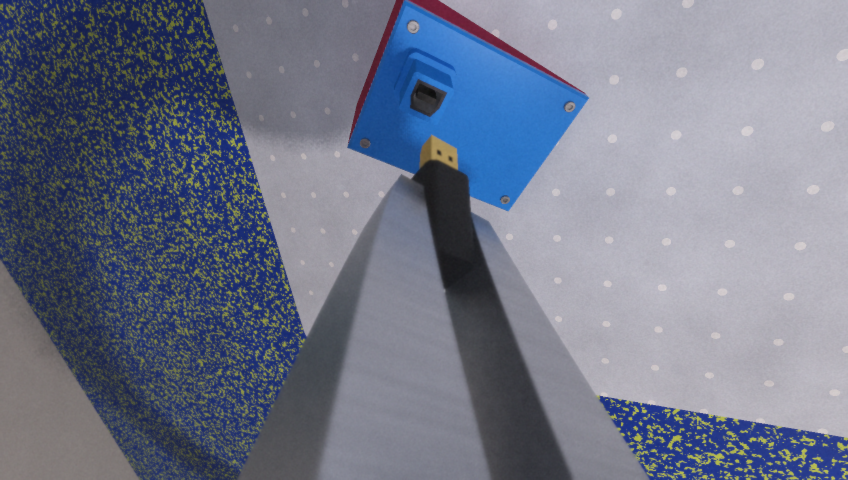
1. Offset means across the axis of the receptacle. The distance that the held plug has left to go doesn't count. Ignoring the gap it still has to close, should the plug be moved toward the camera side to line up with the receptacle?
Yes
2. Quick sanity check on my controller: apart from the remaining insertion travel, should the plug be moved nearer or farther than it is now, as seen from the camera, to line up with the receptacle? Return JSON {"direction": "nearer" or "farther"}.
{"direction": "nearer"}
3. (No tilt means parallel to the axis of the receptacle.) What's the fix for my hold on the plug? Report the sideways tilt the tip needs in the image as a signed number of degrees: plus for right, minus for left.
-3.9°
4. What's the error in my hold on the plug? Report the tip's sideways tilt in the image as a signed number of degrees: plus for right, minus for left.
3.9°
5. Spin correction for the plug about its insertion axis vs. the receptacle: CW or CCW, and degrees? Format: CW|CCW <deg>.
CCW 8.2
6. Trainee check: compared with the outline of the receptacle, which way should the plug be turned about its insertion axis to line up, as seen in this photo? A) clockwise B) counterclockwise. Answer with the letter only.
B
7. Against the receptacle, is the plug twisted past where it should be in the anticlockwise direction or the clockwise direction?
clockwise
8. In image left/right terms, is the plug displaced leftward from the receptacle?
No
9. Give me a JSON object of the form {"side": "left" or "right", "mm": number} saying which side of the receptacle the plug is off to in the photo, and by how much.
{"side": "right", "mm": 1}
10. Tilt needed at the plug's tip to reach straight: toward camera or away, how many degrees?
Away, 12.5°
